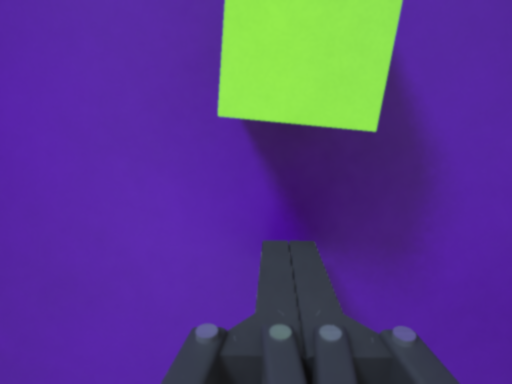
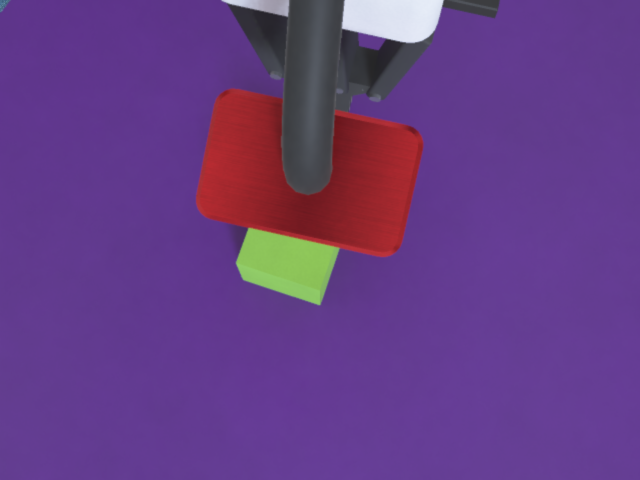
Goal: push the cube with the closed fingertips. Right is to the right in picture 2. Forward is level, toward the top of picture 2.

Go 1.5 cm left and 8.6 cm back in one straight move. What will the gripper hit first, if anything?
The cube
